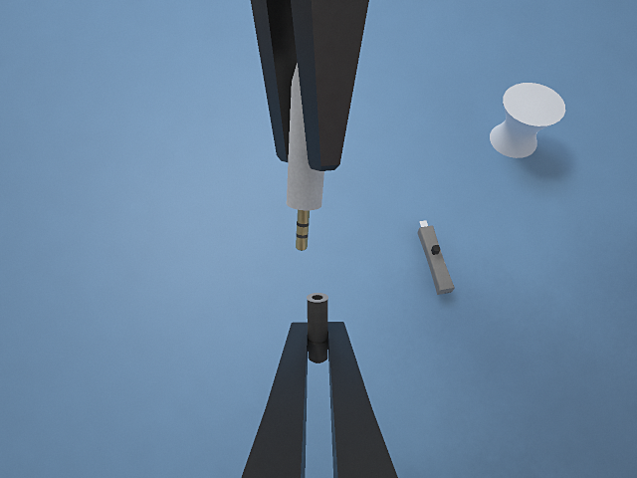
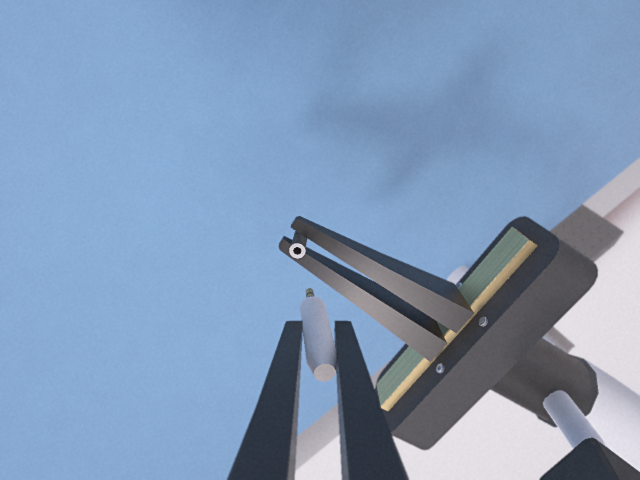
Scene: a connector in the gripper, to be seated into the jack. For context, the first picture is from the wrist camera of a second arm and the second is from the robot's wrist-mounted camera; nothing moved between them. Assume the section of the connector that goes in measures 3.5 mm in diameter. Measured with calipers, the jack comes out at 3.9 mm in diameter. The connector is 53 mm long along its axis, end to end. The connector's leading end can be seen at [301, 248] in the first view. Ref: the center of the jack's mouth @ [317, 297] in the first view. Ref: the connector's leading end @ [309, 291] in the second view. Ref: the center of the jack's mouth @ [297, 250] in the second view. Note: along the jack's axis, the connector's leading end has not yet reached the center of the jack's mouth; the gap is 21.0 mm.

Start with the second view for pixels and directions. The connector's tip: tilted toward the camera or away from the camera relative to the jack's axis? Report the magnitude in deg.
2° away
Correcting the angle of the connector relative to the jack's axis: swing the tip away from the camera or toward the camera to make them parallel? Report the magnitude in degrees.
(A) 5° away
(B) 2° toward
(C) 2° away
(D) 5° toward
B
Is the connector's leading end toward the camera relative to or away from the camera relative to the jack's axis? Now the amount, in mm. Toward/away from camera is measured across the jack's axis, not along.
8.5 mm away
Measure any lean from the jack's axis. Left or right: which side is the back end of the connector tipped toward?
Right
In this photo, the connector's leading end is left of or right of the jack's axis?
right
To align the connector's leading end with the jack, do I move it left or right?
left
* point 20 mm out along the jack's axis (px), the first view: [316, 240]
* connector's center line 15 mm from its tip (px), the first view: [304, 201]
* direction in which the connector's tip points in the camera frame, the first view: [-0.07, 0.91, 0.40]
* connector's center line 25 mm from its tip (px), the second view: [315, 322]
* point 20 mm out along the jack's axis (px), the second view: [293, 268]
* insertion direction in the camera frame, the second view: [0.04, -0.35, 0.94]
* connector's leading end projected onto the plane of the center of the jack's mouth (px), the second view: [312, 270]
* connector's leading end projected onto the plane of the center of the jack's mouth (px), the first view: [302, 312]
